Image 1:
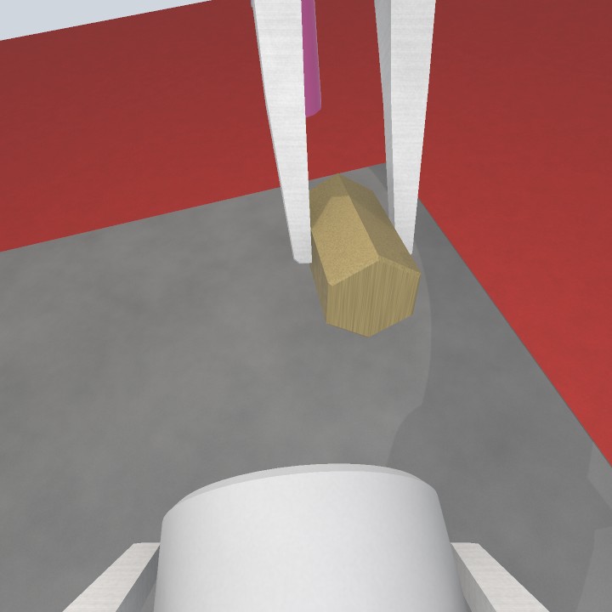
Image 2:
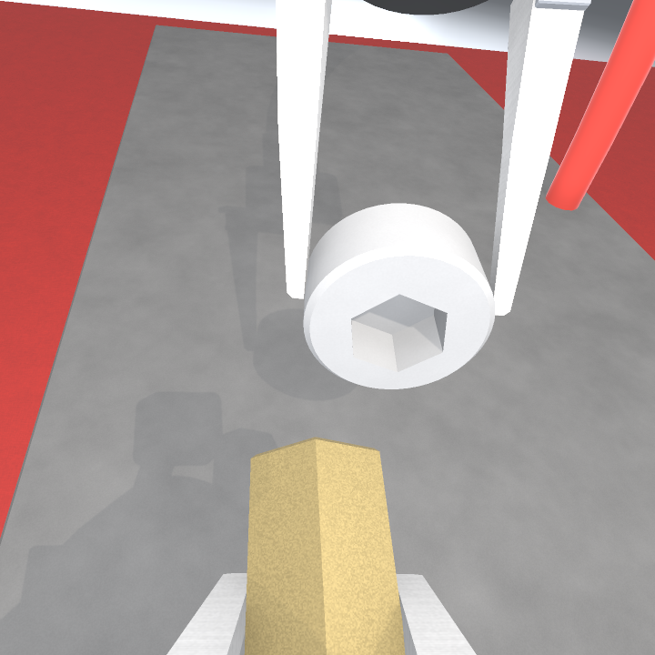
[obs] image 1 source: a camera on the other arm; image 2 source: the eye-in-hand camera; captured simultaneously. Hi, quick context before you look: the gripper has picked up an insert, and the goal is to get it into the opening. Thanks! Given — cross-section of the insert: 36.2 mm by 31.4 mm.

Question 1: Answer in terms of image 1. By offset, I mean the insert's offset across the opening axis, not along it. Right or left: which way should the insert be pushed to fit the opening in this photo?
It should be pushed to the left.
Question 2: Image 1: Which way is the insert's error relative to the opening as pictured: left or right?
Right
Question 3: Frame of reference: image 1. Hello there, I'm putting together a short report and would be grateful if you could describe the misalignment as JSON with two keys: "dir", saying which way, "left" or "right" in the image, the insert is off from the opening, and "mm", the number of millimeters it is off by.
{"dir": "right", "mm": 31}
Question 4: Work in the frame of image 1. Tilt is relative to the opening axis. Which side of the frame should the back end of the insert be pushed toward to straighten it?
Right
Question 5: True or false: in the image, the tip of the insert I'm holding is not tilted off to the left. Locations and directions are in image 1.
True
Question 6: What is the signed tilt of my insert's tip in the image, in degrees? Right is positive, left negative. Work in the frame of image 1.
5°
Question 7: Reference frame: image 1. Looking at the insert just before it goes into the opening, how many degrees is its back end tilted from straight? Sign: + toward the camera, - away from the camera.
-10°
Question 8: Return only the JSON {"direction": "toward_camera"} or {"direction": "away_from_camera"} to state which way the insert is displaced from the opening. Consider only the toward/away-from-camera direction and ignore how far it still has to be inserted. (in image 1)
{"direction": "toward_camera"}
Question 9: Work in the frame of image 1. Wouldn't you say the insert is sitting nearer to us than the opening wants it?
Yes
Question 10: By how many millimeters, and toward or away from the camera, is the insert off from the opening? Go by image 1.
7 mm toward the camera.
